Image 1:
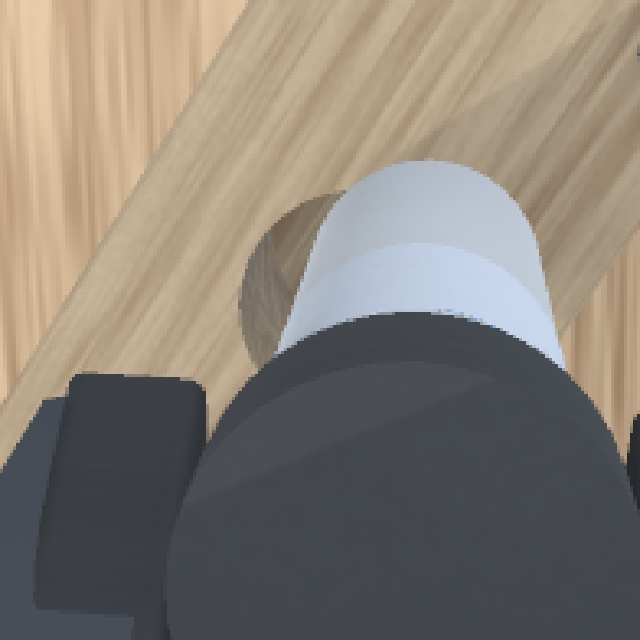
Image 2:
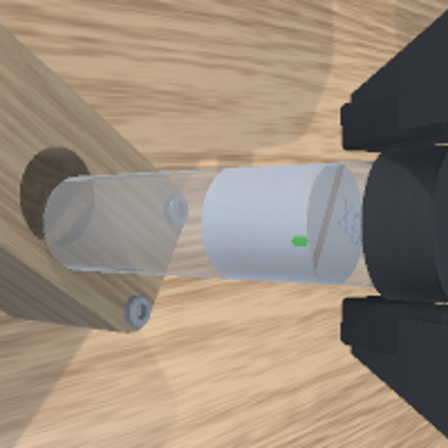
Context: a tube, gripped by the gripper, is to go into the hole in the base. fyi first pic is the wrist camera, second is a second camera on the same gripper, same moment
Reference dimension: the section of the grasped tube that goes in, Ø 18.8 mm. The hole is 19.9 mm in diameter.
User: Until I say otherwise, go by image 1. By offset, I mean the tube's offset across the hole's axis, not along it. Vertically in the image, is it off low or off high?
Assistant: High

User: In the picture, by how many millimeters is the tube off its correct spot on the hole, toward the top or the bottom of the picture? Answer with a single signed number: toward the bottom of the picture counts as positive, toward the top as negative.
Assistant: -3.4 mm

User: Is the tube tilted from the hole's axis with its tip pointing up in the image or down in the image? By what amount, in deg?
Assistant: 0°

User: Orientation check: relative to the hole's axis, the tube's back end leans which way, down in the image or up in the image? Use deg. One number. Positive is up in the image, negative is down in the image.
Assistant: 0

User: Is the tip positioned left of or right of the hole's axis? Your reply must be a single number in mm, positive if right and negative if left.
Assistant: +5.5

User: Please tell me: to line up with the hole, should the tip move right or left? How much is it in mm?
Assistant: 5.5 mm left
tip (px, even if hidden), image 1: (424, 273)
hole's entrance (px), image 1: (357, 309)
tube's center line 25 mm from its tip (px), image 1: (420, 340)
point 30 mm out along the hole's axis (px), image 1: (338, 401)
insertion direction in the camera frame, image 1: [0.11, -0.31, 0.95]
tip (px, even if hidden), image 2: (75, 223)
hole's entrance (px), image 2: (58, 196)
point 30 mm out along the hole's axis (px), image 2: (173, 192)
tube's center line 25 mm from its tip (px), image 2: (171, 223)
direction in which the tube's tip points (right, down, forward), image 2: [-0.68, 0.00, 0.73]
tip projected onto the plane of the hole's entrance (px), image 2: (71, 223)
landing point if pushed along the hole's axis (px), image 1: (424, 270)

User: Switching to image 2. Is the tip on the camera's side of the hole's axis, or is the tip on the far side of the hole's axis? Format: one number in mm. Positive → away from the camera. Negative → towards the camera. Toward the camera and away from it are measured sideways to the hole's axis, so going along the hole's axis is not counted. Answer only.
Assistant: +3.4

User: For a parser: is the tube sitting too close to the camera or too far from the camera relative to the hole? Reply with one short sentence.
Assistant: It is too far from the camera.
